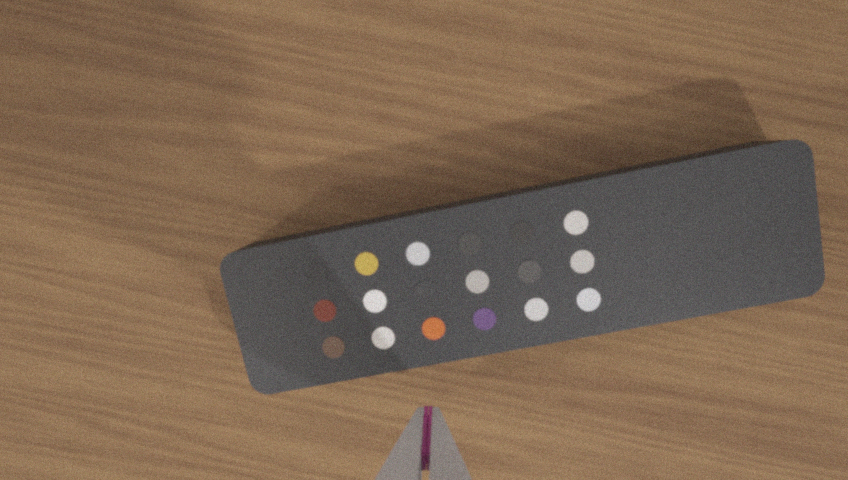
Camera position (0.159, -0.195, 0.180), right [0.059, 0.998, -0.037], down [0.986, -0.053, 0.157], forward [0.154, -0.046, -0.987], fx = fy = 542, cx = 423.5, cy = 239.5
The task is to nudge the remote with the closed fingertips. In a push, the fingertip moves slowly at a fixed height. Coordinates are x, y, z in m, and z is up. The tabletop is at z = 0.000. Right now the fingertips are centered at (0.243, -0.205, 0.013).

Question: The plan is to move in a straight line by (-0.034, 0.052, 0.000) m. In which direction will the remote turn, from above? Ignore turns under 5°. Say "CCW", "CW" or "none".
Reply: CCW
